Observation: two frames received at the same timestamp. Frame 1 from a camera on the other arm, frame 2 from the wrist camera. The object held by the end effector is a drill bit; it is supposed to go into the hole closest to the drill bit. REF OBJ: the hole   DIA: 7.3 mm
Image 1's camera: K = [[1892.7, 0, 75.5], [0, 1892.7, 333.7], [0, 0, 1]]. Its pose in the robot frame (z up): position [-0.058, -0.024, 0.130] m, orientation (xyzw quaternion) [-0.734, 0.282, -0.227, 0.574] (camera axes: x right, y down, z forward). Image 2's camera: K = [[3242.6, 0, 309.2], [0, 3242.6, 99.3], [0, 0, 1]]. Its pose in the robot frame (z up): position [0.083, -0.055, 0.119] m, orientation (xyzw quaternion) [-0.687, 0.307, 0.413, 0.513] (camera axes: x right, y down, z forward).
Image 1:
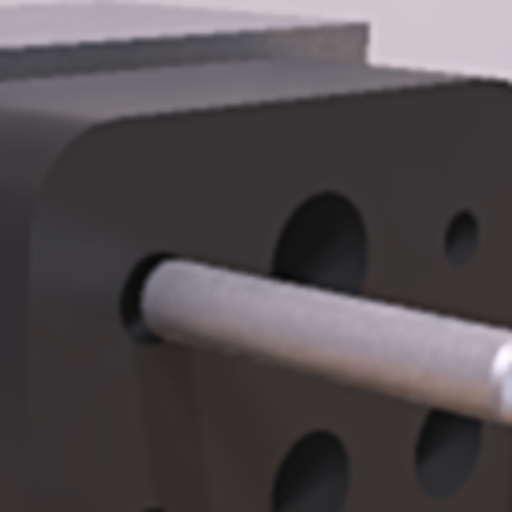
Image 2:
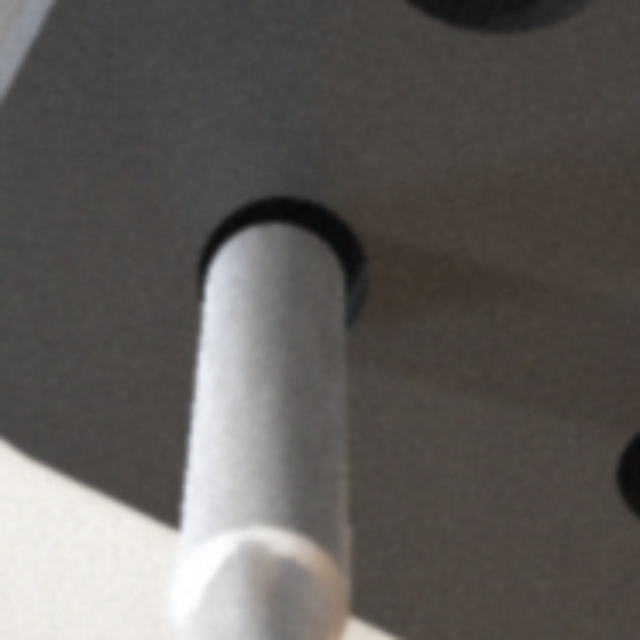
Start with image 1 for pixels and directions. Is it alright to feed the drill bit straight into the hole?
Yes. It's lined up and straight, so push it straight in.
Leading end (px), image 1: x=164, y=297
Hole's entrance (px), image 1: x=154, y=299
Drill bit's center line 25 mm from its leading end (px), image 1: x=434, y=360
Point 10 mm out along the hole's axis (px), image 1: x=252, y=322
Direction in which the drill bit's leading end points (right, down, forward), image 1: [-0.67, -0.18, 0.72]
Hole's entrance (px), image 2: x=283, y=277
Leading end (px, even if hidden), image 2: x=276, y=284
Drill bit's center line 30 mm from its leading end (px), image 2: x=262, y=590
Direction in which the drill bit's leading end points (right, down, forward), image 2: [0.00, -0.28, 0.96]
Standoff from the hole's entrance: 1.1 mm
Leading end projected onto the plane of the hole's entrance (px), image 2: x=276, y=275
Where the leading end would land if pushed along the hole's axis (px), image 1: x=154, y=295
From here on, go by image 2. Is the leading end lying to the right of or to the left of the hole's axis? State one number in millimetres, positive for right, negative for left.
-0.3
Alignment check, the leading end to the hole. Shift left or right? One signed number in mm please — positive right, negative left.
0.3
